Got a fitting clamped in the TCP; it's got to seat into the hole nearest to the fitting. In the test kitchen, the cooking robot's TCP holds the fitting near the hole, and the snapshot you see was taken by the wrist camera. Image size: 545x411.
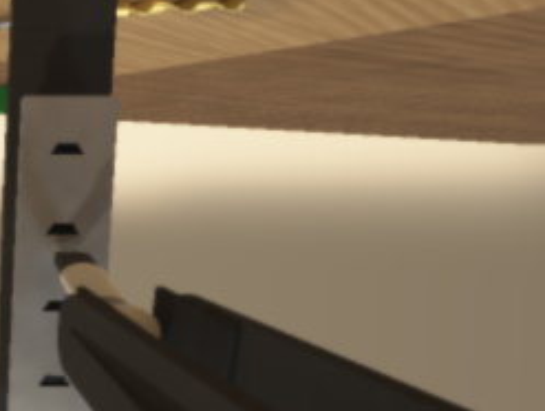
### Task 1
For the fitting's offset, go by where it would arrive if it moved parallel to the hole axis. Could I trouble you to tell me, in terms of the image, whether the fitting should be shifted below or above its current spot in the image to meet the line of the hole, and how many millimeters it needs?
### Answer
Above, 5.0 mm

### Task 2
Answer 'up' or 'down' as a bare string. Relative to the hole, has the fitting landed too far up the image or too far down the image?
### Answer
down

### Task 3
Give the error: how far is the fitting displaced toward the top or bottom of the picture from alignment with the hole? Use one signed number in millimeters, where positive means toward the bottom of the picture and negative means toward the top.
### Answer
+5.0 mm

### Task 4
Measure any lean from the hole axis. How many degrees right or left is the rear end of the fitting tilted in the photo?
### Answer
4° left.

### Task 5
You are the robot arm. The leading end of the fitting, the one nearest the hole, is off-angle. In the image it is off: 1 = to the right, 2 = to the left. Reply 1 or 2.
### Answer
1

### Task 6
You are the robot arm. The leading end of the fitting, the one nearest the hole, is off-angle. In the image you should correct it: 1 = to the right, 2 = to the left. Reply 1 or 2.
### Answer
2

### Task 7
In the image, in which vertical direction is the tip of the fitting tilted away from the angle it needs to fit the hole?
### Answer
Up
